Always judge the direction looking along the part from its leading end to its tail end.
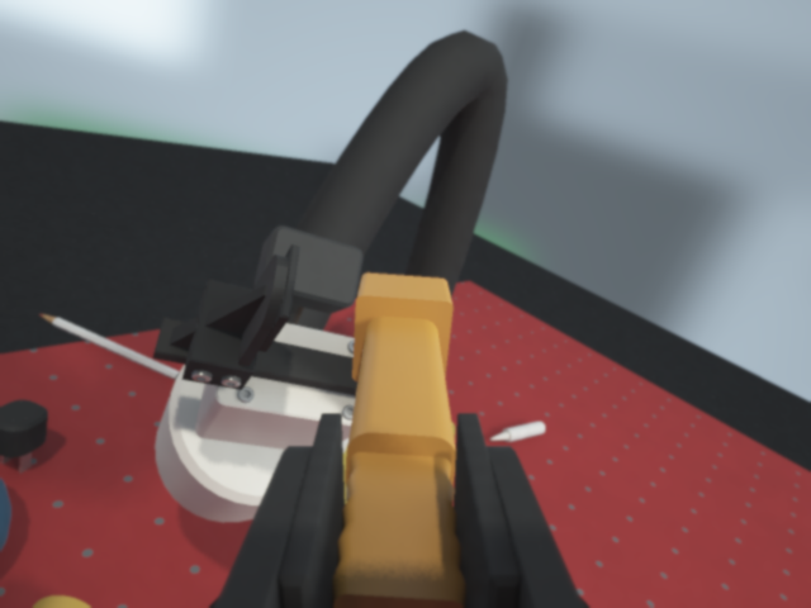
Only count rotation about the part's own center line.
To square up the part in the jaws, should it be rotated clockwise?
yes
